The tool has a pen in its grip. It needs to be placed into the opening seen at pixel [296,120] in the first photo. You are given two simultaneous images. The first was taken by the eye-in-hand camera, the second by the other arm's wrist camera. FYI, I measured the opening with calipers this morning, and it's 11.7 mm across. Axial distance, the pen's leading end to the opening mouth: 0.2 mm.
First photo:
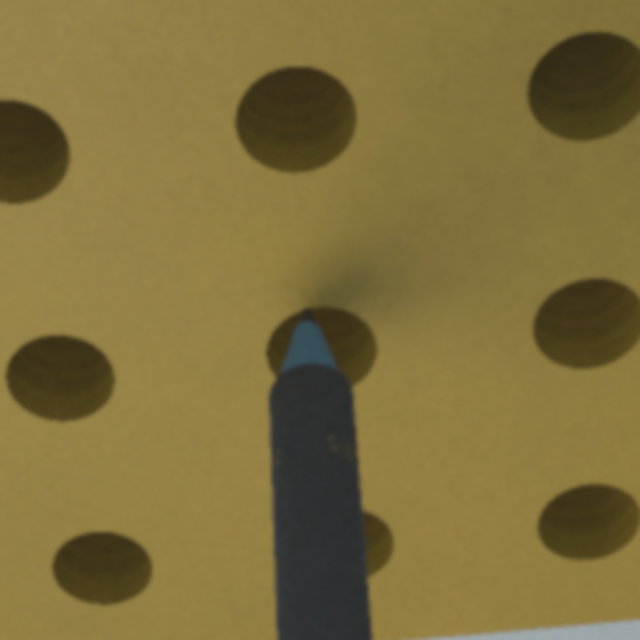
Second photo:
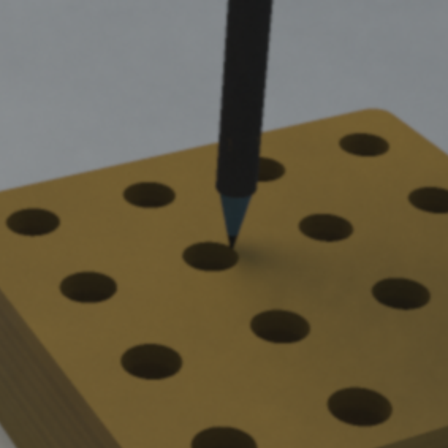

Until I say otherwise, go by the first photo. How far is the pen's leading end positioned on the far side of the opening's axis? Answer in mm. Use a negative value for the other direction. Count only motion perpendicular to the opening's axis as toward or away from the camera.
22
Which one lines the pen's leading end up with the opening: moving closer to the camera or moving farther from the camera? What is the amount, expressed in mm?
closer, 22 mm
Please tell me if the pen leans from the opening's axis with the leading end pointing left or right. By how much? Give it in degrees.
0 degrees
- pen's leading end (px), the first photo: x=306, y=310
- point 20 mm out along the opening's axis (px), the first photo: x=302, y=241
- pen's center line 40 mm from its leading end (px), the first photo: x=321, y=576
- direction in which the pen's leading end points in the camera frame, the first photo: [0.00, -0.72, 0.69]
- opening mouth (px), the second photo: x=325, y=227
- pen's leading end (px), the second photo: x=231, y=247
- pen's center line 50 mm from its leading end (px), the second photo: x=248, y=22
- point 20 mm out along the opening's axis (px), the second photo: x=335, y=143
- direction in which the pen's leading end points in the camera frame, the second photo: [0.00, 0.80, 0.60]
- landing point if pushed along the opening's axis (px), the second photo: x=231, y=247
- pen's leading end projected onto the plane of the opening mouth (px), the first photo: x=306, y=309
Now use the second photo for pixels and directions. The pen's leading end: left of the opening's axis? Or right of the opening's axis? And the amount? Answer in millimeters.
left, 19 mm
